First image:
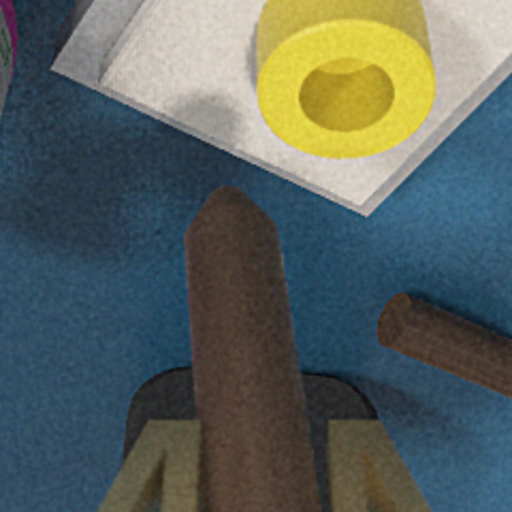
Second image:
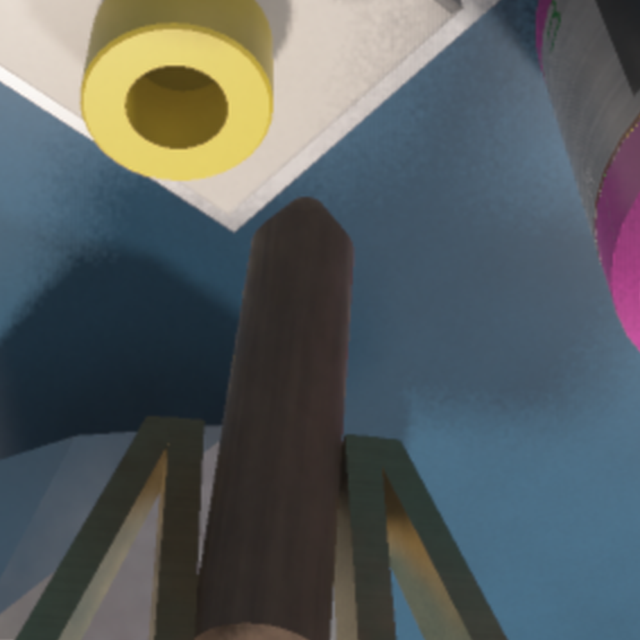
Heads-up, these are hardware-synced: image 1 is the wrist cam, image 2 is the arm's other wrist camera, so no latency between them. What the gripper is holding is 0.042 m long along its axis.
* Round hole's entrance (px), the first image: (346, 96)
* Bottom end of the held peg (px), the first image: (227, 198)
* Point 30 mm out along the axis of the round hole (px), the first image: (365, 332)
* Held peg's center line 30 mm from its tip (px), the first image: (259, 486)
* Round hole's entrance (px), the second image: (176, 108)
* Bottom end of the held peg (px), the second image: (306, 212)
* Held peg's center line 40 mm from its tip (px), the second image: (260, 635)
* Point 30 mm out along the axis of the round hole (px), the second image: (156, 345)
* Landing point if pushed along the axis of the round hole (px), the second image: (302, 115)
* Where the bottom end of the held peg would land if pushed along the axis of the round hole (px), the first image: (230, 102)
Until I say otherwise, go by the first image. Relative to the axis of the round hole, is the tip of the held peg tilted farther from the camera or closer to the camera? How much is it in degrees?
Closer, 0.4°
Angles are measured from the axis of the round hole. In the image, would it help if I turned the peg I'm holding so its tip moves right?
Yes
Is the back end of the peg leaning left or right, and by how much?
Right, 5.8°
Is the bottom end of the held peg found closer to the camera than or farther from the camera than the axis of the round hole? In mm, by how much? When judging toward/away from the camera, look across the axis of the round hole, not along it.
Farther, 0.5 mm
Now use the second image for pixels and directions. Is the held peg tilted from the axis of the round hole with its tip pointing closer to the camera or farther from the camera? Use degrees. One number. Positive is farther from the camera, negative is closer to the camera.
0.9
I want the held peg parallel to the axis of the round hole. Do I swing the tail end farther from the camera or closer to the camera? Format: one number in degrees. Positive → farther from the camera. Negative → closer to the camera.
0.9
